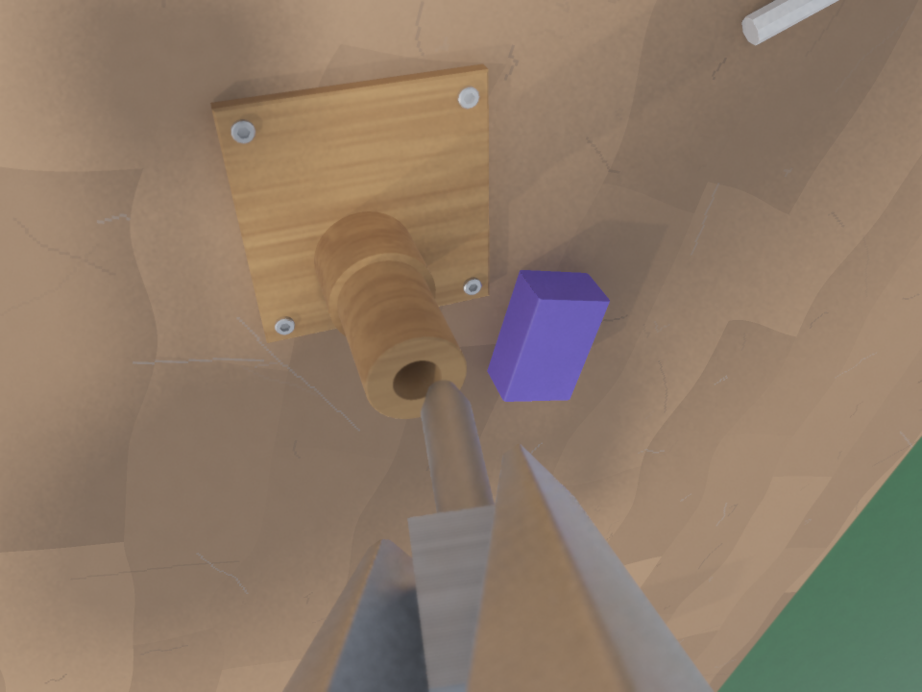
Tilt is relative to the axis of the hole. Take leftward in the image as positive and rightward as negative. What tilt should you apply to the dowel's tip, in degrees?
9°
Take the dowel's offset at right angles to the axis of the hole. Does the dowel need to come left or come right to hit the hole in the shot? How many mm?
Left, 3.8 mm
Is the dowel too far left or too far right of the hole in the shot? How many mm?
Right, 3.8 mm
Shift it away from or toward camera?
Away
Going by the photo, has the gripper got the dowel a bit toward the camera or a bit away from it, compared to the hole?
A bit toward the camera, 1.7 mm.
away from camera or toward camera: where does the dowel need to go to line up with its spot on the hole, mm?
away from camera, 1.7 mm
